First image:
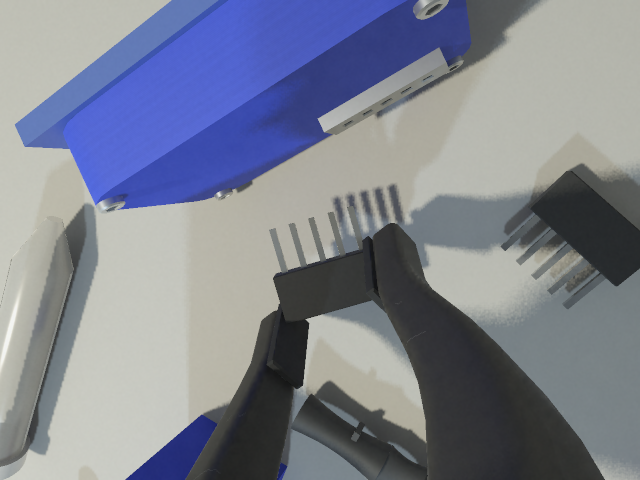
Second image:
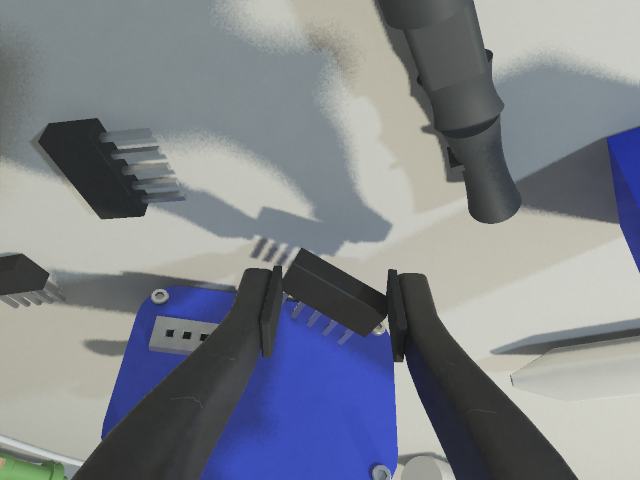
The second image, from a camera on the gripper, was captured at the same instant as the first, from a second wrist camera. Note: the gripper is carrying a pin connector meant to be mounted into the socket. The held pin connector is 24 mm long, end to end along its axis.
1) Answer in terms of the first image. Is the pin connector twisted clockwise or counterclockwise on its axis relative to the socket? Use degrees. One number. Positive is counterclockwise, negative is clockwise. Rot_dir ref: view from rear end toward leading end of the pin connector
-19
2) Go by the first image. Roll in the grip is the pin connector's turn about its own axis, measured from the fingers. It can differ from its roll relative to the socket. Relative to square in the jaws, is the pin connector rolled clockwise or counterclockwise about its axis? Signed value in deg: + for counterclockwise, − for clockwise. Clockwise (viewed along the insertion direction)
-18
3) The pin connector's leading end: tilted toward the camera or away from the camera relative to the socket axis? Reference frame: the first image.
toward
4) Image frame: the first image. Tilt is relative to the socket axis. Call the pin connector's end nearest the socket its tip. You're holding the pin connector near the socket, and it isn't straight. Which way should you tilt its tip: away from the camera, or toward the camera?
away
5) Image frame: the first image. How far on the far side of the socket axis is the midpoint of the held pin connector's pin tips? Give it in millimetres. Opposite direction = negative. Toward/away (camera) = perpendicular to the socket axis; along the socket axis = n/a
7.8
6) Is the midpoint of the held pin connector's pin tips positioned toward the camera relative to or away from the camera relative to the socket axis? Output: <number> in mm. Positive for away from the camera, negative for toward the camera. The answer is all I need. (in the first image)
7.8
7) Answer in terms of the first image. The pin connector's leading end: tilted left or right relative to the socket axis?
right
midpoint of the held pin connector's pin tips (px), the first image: x=311, y=217
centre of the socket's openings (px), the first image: x=386, y=101
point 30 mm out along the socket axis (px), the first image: x=443, y=220
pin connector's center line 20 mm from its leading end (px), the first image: x=332, y=293
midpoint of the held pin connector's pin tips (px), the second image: x=309, y=324
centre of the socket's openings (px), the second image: x=204, y=337
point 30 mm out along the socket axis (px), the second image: x=205, y=286
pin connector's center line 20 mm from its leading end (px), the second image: x=337, y=289
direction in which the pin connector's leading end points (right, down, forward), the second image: [-0.37, 0.57, 0.73]
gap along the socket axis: 15.9 mm
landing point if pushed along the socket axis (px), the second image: x=299, y=346
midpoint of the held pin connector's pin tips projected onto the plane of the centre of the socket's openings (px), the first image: x=284, y=160
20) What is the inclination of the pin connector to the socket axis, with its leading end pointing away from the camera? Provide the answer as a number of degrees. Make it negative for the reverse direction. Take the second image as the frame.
-3
